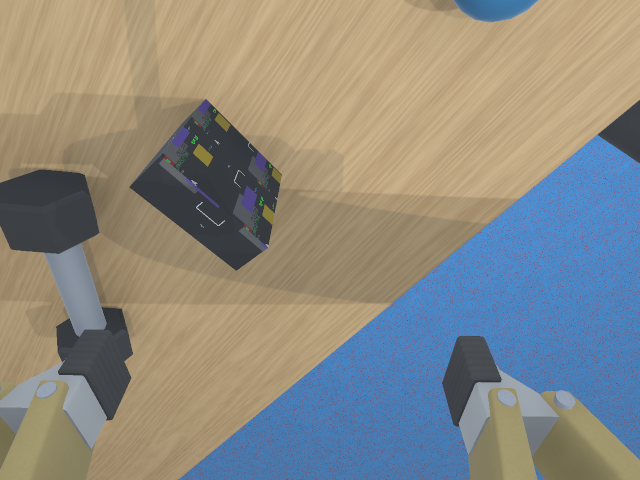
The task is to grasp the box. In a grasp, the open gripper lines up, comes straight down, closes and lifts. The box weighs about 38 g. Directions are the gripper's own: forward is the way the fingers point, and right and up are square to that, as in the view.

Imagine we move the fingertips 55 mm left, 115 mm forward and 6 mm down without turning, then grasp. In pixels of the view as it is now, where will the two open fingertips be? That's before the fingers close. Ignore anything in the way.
[111, 191] and [297, 194]

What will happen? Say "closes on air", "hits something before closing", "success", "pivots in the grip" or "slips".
success
